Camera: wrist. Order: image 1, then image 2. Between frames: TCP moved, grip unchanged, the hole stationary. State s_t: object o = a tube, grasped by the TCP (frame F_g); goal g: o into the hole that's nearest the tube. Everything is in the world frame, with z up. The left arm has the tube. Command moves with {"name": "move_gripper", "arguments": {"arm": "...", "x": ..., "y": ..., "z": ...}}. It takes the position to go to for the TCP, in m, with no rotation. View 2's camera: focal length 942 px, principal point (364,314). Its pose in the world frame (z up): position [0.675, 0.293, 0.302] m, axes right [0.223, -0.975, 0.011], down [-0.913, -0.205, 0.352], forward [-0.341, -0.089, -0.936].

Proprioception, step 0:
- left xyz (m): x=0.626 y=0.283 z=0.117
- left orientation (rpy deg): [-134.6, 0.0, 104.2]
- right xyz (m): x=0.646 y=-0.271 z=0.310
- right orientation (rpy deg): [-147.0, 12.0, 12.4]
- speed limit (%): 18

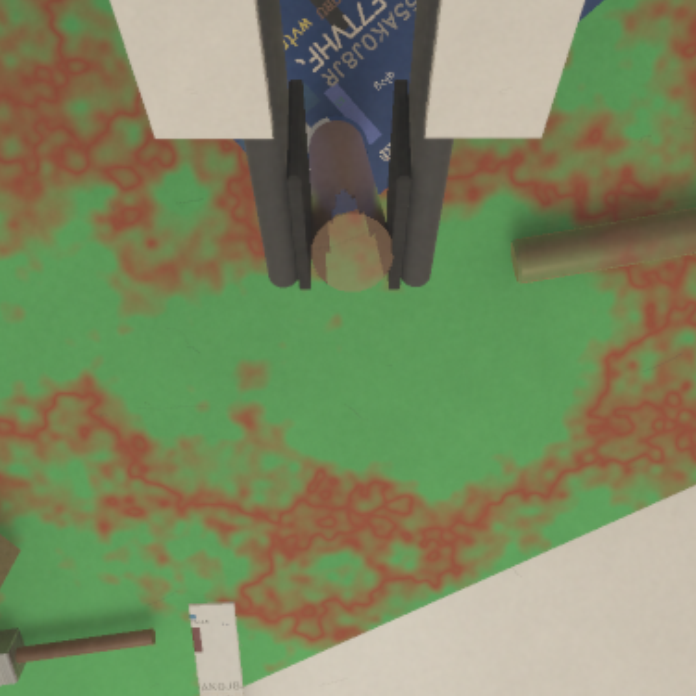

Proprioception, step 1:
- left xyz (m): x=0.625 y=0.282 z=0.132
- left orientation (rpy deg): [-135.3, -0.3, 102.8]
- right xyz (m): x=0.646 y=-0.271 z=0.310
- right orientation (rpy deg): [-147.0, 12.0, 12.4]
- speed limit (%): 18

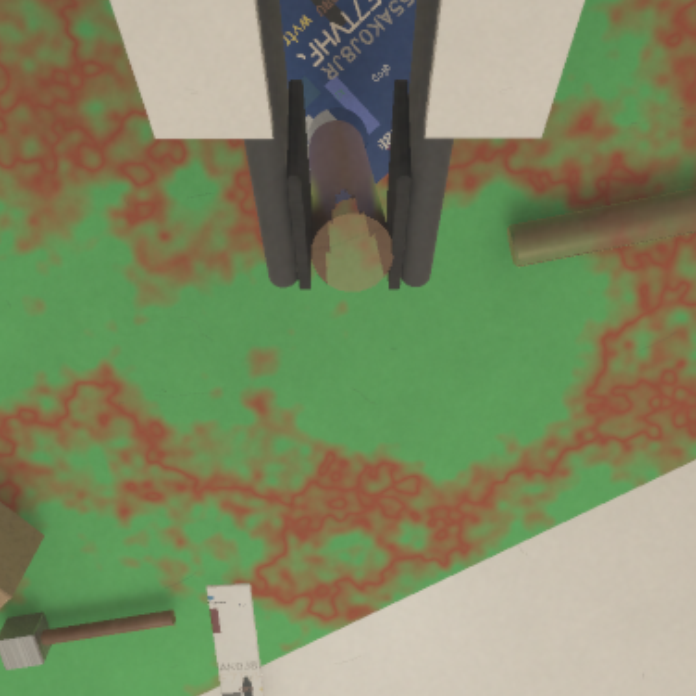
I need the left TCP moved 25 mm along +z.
{"name": "move_gripper", "arguments": {"arm": "left", "x": 0.625, "y": 0.282, "z": 0.157}}
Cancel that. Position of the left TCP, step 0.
x=0.626 y=0.283 z=0.117
